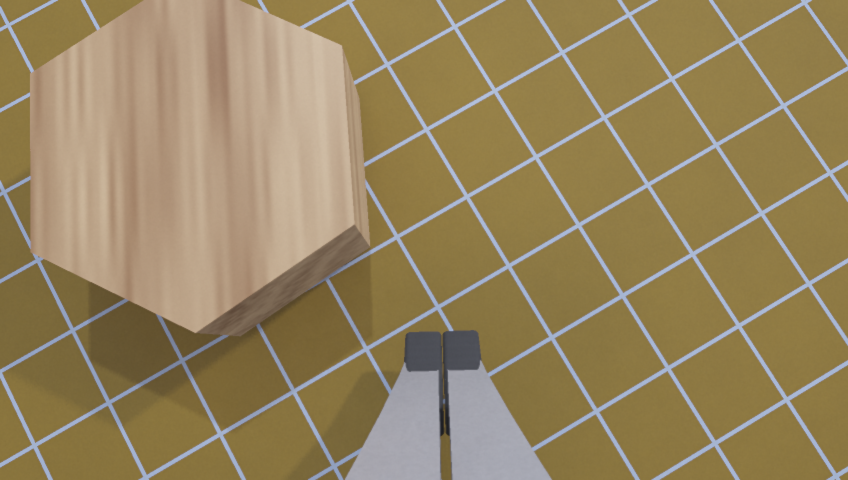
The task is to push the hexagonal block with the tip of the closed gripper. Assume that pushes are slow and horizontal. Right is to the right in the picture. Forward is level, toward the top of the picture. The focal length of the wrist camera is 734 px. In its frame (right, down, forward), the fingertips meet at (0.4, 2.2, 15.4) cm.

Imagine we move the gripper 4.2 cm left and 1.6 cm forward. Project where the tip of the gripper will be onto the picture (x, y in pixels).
(244, 268)

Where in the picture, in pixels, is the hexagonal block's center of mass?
(213, 166)

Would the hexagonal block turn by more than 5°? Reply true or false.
true
